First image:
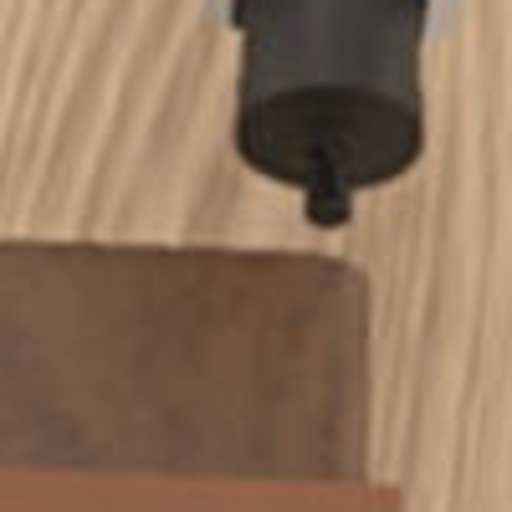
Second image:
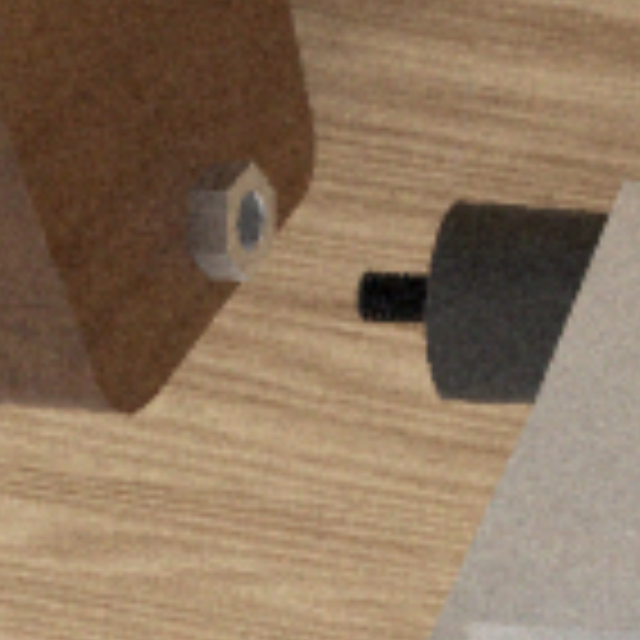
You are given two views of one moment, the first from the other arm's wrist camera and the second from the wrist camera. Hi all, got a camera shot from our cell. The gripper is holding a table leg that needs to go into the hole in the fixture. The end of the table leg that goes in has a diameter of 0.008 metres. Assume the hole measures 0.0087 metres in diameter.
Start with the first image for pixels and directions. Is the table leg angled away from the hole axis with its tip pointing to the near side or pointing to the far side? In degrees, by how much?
0.0°
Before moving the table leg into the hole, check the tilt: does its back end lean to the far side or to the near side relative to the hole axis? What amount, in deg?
0.0°
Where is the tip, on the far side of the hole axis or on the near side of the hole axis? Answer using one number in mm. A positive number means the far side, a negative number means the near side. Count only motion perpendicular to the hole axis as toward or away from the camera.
-5.4
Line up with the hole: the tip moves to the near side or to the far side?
far side
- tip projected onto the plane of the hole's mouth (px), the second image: (248, 289)
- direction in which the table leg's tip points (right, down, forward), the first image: [-0.06, 0.89, -0.44]
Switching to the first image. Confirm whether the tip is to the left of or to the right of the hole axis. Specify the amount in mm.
8.8 mm right
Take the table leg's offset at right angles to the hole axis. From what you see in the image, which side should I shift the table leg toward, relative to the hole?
The left
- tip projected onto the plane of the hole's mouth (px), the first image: (326, 323)
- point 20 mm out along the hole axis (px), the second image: (379, 228)
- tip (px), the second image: (365, 295)
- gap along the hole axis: 18.3 mm
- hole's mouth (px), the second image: (251, 221)
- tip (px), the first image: (328, 217)
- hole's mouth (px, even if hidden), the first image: (266, 339)
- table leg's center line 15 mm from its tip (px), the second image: (462, 301)
